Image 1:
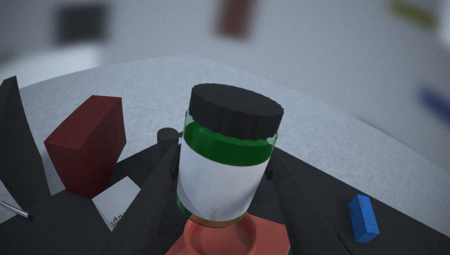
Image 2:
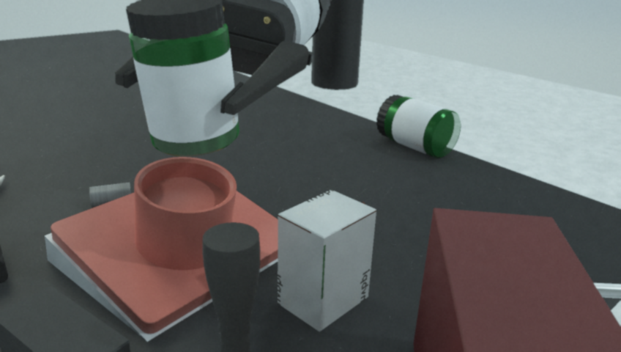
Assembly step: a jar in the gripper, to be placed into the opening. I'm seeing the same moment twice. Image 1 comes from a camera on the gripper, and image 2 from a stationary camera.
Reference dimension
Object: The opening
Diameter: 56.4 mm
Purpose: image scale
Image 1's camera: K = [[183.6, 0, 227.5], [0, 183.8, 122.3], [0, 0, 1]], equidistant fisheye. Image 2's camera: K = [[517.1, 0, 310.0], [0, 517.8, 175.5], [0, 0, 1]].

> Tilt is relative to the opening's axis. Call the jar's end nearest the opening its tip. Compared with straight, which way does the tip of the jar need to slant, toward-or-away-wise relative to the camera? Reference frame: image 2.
Away from the camera

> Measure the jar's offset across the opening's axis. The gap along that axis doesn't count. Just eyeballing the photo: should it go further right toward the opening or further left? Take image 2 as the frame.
It should go further left.

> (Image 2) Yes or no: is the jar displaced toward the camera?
Yes

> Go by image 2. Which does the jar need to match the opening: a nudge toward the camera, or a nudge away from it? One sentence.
It needs a nudge away from the camera.

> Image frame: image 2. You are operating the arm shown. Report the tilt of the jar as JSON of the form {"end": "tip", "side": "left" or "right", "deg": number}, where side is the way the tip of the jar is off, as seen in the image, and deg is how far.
{"end": "tip", "side": "right", "deg": 12}

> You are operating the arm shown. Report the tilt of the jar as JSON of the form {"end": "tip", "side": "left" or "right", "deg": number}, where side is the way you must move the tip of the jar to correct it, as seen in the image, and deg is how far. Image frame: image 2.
{"end": "tip", "side": "left", "deg": 12}

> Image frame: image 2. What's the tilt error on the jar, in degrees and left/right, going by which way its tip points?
12° right
